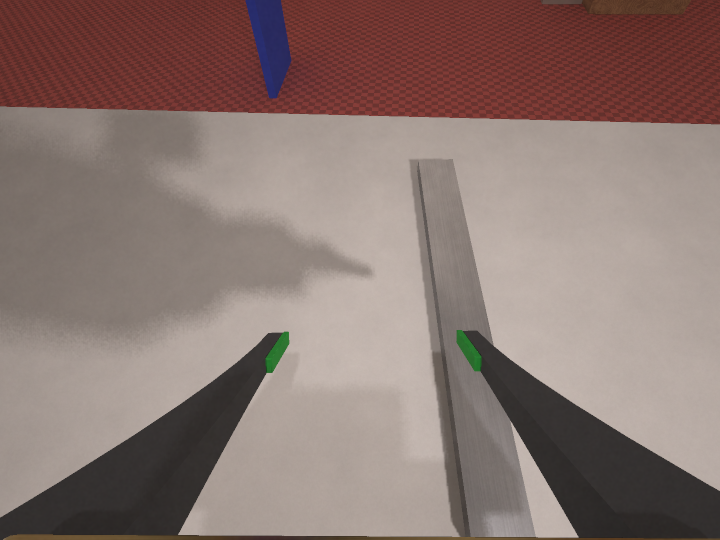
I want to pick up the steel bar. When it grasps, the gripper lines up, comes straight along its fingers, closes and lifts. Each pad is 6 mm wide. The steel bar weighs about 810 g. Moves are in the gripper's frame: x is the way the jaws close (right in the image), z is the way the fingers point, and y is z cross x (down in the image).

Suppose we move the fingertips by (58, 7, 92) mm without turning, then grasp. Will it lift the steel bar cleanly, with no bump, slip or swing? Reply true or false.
true

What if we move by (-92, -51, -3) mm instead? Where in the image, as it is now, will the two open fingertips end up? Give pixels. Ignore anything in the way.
(61, 224) and (235, 221)

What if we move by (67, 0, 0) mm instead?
(442, 336) and (613, 334)
